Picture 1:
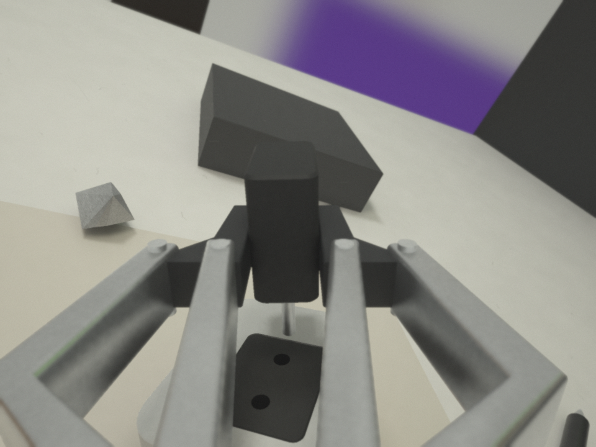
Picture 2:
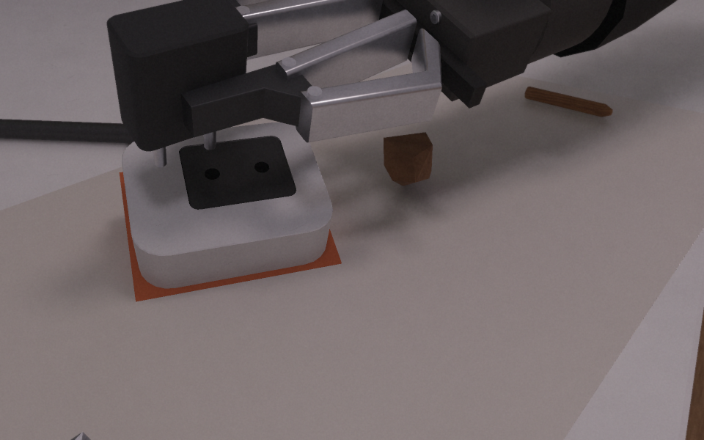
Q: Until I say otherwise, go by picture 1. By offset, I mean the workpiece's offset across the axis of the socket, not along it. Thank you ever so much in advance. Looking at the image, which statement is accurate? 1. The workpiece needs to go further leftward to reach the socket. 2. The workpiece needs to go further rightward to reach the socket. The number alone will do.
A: 1
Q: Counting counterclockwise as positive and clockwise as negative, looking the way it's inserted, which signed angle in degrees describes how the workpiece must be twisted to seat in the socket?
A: -17°
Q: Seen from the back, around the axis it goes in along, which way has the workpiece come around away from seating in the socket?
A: Counterclockwise
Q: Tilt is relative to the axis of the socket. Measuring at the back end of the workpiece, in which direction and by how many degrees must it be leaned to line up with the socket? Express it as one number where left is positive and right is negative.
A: -2°
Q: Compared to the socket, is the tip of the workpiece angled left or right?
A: Right.
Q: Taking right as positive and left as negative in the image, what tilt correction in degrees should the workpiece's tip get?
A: -2°
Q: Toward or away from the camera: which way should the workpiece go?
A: Toward the camera
